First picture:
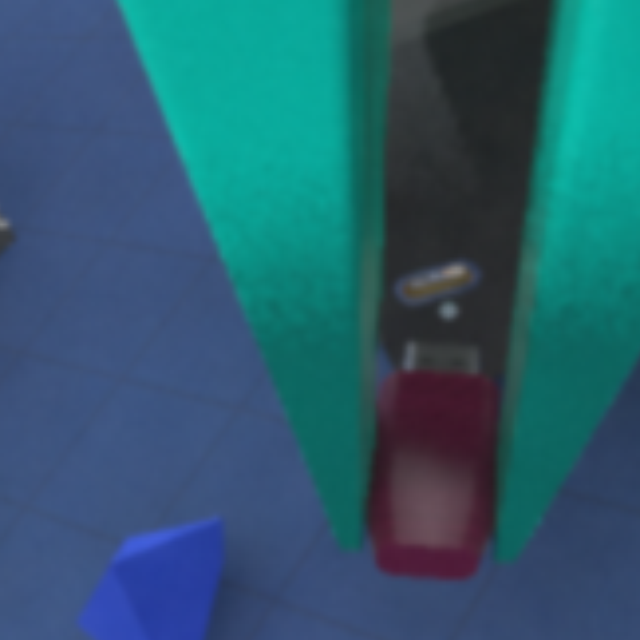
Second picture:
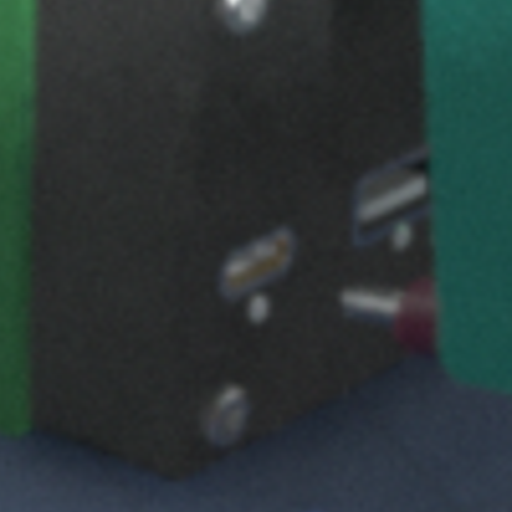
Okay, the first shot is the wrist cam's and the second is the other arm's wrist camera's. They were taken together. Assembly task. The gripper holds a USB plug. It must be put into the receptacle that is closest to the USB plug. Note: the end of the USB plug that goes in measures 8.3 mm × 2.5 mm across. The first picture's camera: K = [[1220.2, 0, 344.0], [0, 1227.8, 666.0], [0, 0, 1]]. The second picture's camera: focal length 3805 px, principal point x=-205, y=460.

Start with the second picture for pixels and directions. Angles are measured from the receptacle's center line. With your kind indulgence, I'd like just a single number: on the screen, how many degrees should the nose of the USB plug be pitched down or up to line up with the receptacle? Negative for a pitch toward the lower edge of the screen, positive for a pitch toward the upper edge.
+6°
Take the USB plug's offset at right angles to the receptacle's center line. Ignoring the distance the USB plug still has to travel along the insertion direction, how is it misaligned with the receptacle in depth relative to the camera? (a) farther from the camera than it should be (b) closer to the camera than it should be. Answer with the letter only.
a
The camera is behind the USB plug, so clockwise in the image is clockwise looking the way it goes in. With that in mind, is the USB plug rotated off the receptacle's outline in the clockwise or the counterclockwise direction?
It's rotated off in the clockwise direction.
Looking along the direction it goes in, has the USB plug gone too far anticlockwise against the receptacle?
No
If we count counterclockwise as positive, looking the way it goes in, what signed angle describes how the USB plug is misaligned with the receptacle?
-22°
